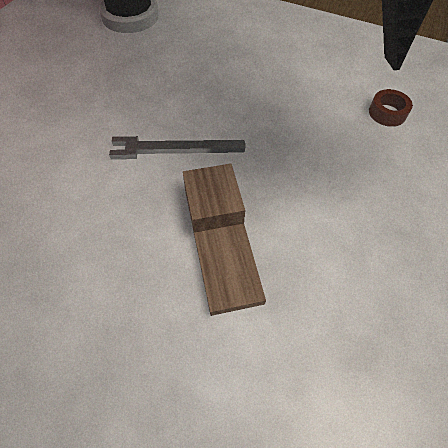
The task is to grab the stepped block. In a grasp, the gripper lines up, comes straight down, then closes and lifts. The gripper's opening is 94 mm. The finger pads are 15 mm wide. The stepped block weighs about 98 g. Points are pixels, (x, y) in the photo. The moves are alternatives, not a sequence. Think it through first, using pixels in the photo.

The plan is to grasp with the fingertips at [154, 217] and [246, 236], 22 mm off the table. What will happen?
Way in: clear.
The fingers overlap it by 14 mm from their tips.
They meet a corner or a slope.
That's too steep for friction to hold.
Answer: It slips out as the fingers close.

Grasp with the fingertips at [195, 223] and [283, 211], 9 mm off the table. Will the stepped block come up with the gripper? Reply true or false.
Way in: a finger hits the stepped block at [192, 203].
Answer: false
